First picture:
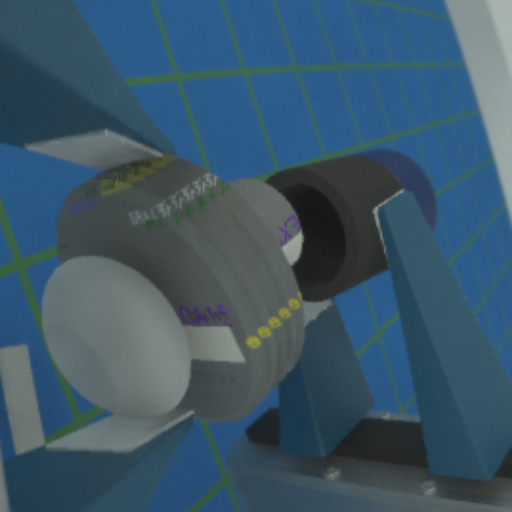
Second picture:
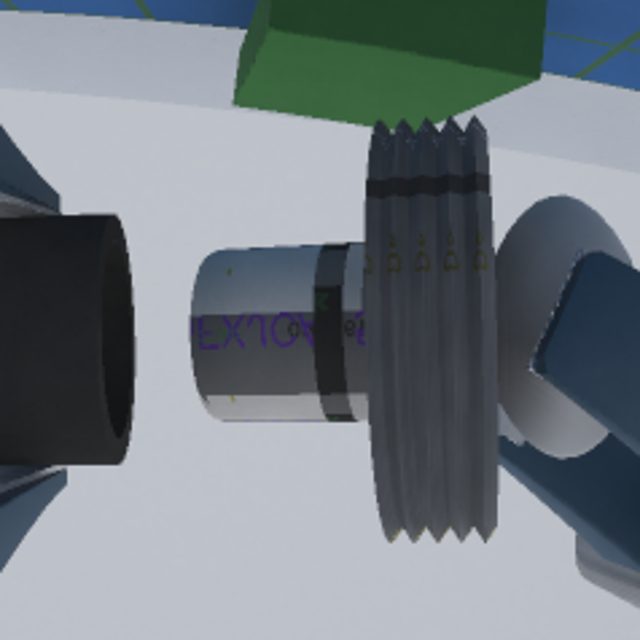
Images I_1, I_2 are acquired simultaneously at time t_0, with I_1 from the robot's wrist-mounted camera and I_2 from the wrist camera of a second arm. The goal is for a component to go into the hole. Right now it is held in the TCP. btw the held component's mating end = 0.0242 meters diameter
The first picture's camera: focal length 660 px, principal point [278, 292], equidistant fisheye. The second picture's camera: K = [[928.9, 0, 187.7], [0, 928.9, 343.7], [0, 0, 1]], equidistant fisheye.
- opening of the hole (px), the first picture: [300, 236]
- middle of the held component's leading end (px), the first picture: [260, 224]
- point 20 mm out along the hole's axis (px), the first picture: [246, 256]
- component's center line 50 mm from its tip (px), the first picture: [105, 346]
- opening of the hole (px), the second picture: [118, 338]
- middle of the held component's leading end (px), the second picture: [216, 335]
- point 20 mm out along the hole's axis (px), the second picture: [266, 335]
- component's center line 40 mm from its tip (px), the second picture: [505, 328]
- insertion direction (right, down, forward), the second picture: [-1.00, 0.02, 0.08]
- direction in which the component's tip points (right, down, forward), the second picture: [-0.95, 0.02, 0.33]
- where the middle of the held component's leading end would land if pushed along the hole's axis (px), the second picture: [124, 337]
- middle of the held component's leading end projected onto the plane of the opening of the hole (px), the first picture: [295, 213]
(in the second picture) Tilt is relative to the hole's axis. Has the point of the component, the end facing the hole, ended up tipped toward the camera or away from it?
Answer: Away from it
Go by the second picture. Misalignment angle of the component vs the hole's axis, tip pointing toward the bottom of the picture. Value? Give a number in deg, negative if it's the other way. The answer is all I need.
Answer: 0
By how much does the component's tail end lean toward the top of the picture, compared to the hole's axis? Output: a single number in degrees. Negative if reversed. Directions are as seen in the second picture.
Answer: 0
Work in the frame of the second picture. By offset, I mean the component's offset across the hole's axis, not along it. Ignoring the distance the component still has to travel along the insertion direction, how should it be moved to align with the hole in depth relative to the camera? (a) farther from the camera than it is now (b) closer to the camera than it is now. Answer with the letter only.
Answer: b
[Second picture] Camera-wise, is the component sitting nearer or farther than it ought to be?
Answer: farther
